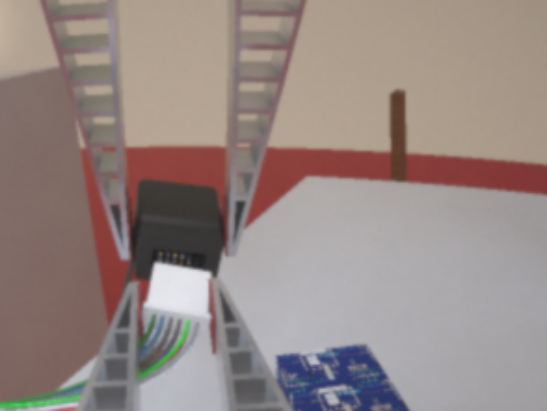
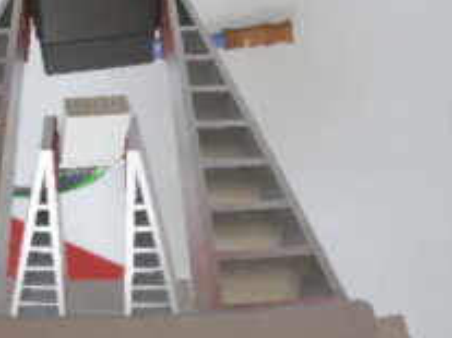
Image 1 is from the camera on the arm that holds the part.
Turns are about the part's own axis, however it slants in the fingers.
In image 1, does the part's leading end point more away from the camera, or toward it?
Away
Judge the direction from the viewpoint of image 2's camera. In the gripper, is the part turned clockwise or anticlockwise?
Anticlockwise
